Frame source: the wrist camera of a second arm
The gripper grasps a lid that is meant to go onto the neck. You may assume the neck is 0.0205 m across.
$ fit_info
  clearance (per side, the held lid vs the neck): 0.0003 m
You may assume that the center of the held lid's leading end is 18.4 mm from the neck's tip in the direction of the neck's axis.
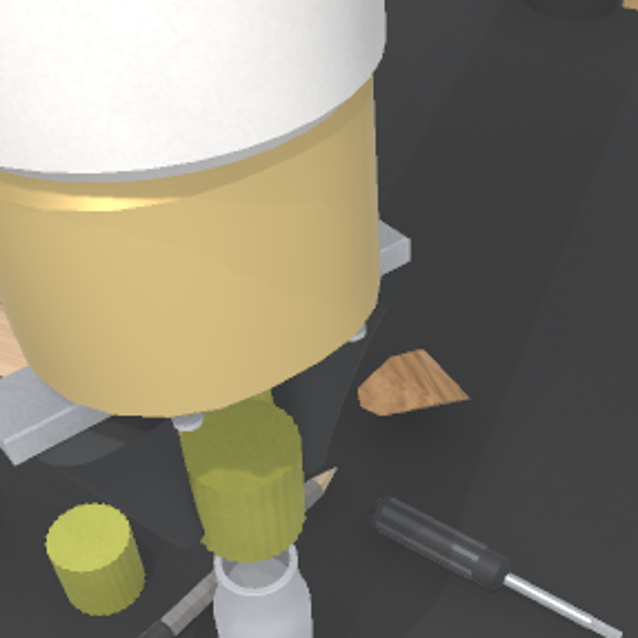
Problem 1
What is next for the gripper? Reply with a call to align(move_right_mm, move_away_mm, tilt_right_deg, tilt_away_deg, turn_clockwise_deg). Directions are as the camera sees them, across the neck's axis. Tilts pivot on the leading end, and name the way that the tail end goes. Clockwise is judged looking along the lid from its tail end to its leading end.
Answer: align(-0.1, 0.2, 0, 0, 0)
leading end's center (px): [250, 516]
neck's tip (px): [255, 559]
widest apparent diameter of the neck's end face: 81 px
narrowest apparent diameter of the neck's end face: 67 px
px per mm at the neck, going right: 4.1
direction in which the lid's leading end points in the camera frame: [-0.02, 0.60, 0.80]
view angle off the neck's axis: 33°
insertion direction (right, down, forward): [-0.02, 0.60, 0.80]
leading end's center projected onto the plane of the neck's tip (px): [256, 559]
